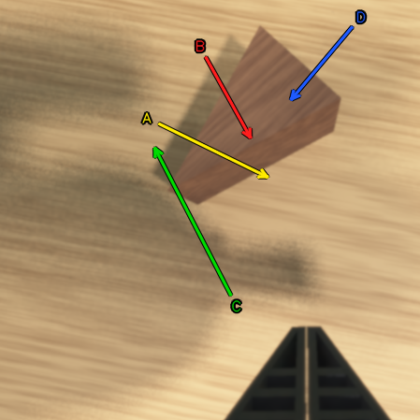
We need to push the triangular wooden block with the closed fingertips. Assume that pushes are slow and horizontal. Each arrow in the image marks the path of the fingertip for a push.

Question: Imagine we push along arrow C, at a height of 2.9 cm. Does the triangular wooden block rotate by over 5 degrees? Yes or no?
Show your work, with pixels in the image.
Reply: The push goes from (230, 294) to (155, 148).
In the image, it goes mostly up.
The center of mass is at (263, 120). Projected to the push's height, it's at (261, 115).
The push's line passes left of the center of mass.
Pushing up, left of the center of mass, turns it clockwise.
Answer: Yes
